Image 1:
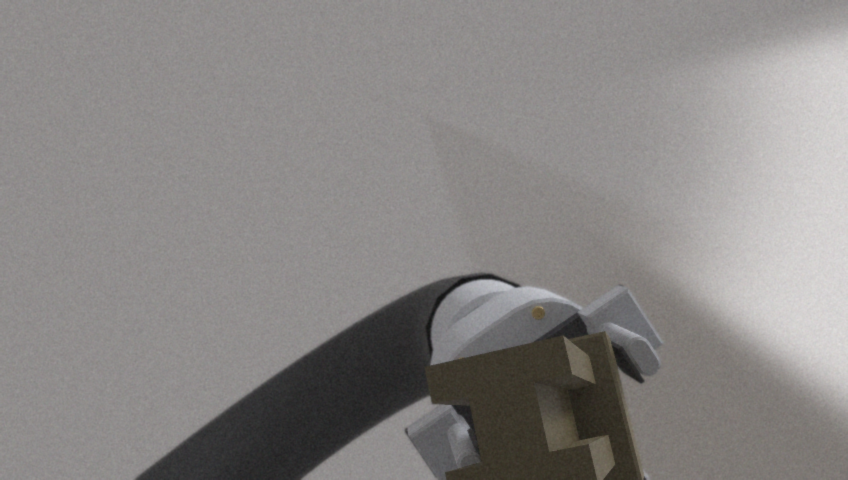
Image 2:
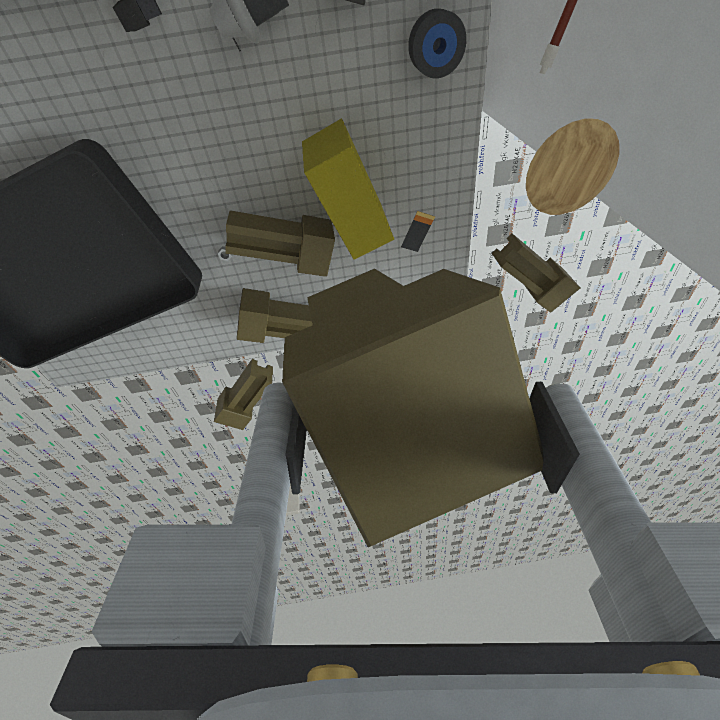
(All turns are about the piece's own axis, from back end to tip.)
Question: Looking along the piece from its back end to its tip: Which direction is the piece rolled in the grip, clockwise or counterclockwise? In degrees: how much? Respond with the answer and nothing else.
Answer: counterclockwise, 22°

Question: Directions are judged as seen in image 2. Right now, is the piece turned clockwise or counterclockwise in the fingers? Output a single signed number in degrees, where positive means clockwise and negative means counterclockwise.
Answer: -22

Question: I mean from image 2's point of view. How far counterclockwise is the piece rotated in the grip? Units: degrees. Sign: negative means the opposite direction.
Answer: 22
